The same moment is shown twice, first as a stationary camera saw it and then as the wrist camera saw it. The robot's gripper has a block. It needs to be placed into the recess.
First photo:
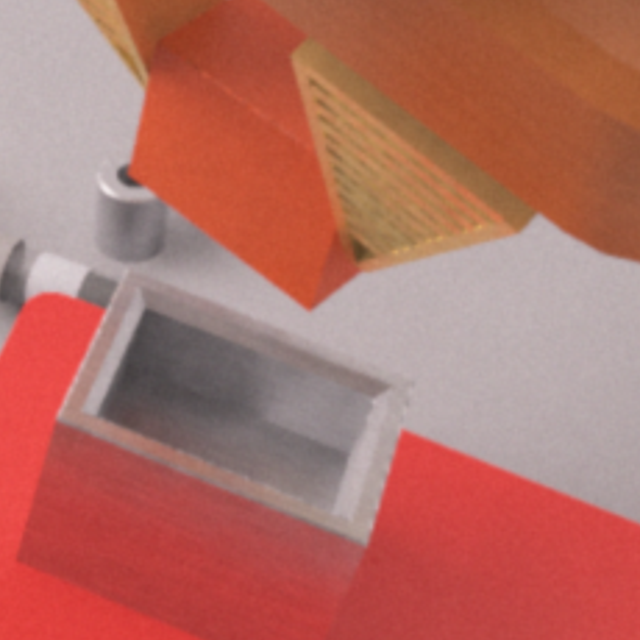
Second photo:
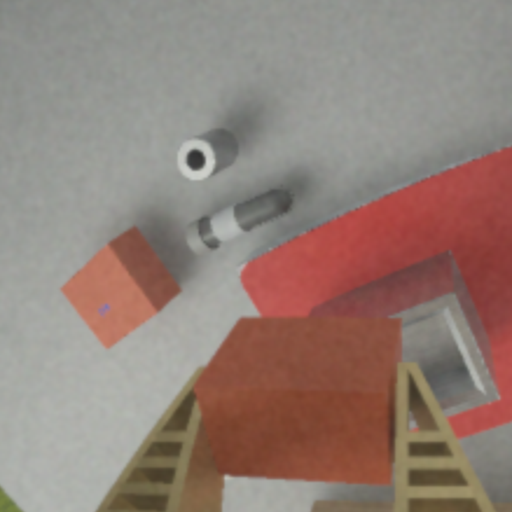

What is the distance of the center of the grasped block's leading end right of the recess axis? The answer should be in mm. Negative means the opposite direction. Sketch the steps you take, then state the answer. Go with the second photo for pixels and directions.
Leading end at (322, 360), recess at (394, 379)
Gap along the axis ≈ 18.5 mm
Pushed straight in, it lands at (335, 325)
Its miss has a component of 69.7 px left
Scale that way ≈ 3.85 px/mm
Offset = 69.7 / 3.85 = 18.1 mm
Answer: -18.1
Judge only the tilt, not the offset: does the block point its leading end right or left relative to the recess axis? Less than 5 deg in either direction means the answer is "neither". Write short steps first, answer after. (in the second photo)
Leading end at (322, 360)
20 mm back along its center line: (302, 413)
If it were straight, that would be at (305, 410)
The difference has a component of 2.9 px left
At about 5.06 px/mm, that's 2.9 / 5.06 = 0.6 mm
Its rear end leans asin(0.6 / 20) = 2° that way, so its leading end points right
Answer: neither
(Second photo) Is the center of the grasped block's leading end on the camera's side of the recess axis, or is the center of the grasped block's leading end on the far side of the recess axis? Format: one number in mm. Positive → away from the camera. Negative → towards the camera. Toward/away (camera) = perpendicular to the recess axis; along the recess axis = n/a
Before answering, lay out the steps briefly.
The second photo: leading end at (322, 360), recess at (394, 379)
The first photo: leading end at (263, 208), recess at (241, 398)
Let g be the gap along the axis, d the offset away from the second photo's camera, and s the offset to the right in the second photo
s ≈ -18.1 mm
In the second photo it looks -2.4 mm out along the axis: 0.52 g + 0.85 d + 0.1 s = -2.4
In the first photo it looks 27.7 mm out along the axis: 0.67 g - 0.58 d - 0.46 s = 27.7
Solving: g = 18.5 mm, d = -12.0 mm
Answer: -12.0
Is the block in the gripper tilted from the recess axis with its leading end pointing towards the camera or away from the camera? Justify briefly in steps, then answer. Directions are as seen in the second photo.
Leading end at (322, 360)
20 mm back along its center line: (302, 413)
If it were straight, that would be at (305, 410)
The difference has a component of 3.7 px away from the camera
At about 4.13 px/mm, that's 3.7 / 4.13 = 0.9 mm
Its rear end leans asin(0.9 / 20) = 3° that way, so its leading end points towards the camera
Answer: towards
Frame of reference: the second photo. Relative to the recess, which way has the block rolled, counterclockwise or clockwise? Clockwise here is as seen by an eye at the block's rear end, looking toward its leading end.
clockwise
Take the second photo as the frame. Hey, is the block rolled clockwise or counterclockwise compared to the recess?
clockwise
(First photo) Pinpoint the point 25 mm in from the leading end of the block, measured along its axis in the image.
(296, 87)
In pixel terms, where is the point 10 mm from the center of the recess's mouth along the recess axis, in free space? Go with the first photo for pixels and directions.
(257, 354)
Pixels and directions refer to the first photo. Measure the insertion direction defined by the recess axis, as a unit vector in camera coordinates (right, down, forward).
[-0.18, 0.76, 0.63]
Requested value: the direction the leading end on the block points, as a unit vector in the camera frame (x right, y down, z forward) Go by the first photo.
[-0.12, 0.76, 0.63]
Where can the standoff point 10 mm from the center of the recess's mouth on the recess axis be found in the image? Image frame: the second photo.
(392, 400)
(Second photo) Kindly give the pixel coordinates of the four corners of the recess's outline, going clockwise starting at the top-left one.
(311, 368), (442, 316), (477, 391), (353, 435)
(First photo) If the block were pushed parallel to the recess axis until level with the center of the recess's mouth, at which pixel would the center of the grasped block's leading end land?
(234, 290)
